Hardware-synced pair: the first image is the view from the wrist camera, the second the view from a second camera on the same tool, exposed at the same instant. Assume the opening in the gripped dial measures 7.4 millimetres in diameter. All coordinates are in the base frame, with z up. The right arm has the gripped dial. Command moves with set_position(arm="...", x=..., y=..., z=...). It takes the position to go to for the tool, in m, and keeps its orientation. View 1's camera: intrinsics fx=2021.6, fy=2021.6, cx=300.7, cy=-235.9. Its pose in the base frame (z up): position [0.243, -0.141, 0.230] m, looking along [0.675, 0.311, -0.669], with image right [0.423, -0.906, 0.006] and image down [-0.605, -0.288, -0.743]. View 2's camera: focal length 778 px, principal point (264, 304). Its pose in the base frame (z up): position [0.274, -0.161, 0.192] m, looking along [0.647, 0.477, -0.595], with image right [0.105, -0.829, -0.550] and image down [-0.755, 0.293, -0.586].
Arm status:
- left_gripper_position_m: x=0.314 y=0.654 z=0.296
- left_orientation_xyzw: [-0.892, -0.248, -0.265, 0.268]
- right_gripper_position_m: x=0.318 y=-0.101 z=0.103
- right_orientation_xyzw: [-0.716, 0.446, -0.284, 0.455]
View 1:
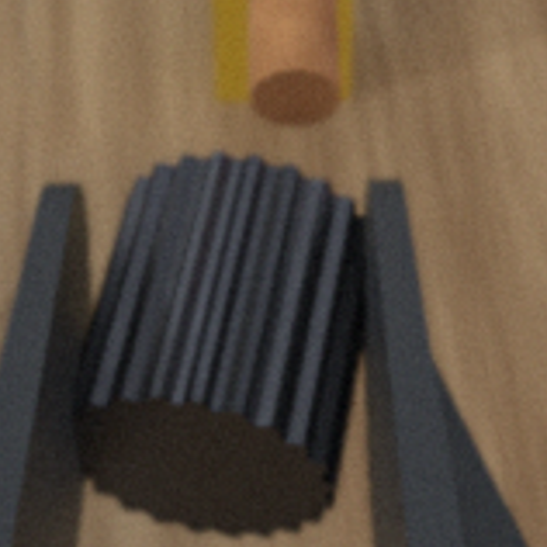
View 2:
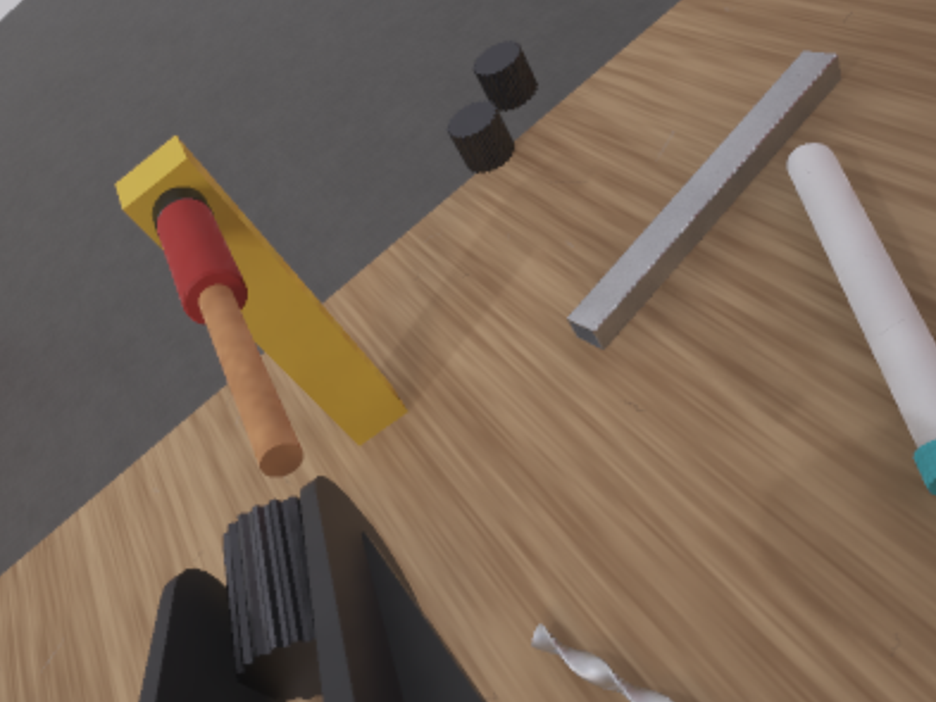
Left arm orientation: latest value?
[-0.892, -0.248, -0.265, 0.268]

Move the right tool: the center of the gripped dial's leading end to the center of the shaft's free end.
set_position(arm="right", x=0.330, y=-0.099, z=0.104)

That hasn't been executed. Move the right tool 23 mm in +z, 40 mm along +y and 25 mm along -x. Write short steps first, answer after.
Now at x=0.318 y=-0.101 z=0.103
Move by x=-0.025 y=0.040 z=0.023
x: 0.318 - 0.025 = 0.293
y: -0.101 + 0.040 = -0.061
z: 0.103 + 0.023 = 0.126
=> set_position(arm="right", x=0.293, y=-0.061, z=0.126)
